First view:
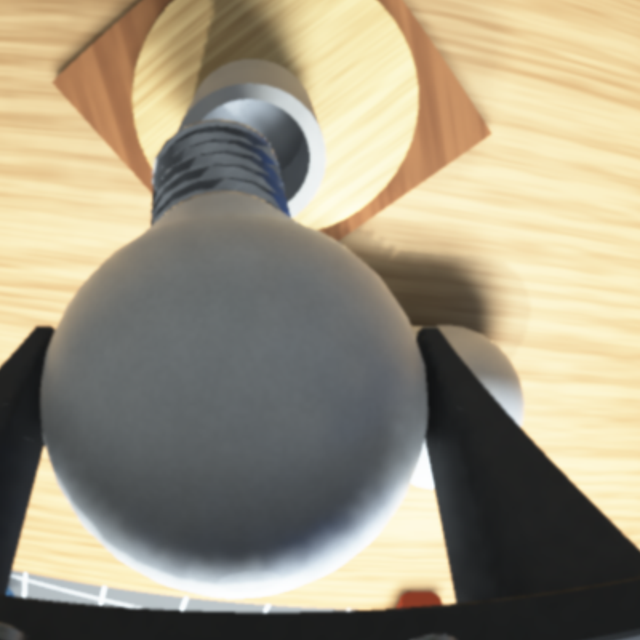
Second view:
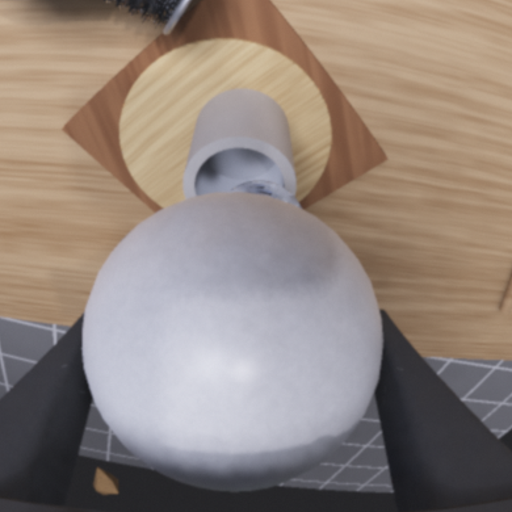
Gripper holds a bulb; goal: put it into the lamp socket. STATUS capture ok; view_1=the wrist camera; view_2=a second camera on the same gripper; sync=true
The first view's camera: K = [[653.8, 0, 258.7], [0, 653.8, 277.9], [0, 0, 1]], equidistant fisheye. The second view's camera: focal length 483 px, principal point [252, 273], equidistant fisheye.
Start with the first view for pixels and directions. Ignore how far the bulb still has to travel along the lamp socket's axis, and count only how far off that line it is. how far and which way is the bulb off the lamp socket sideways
6.5 mm left
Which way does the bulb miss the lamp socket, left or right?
left
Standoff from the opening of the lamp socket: 14.9 mm
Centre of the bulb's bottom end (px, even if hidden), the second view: [260, 221]
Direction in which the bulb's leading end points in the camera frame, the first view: [-0.09, -0.68, 0.73]
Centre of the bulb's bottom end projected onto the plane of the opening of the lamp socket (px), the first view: [220, 151]
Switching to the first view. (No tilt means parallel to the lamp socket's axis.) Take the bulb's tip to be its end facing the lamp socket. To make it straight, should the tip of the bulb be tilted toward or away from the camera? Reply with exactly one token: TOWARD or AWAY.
AWAY
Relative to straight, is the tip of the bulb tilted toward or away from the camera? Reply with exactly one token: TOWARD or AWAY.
TOWARD
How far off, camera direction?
1.0 mm too close to the camera.
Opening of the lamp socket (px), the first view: [248, 159]
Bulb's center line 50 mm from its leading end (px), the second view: [237, 318]
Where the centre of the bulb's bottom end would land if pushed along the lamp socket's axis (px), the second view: [260, 192]
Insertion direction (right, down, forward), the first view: [0.01, -0.46, 0.89]
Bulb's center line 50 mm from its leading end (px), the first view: [230, 362]
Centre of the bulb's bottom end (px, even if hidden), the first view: [216, 171]
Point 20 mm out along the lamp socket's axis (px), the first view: [246, 188]
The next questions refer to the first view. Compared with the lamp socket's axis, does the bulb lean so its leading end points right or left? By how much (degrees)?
Left, 8°
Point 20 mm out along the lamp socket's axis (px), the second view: [237, 227]
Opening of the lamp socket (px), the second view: [239, 187]
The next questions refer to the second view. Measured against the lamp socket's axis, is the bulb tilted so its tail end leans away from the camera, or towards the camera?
Towards
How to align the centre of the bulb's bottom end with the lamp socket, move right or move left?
Left
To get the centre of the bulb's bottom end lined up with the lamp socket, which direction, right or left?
Left
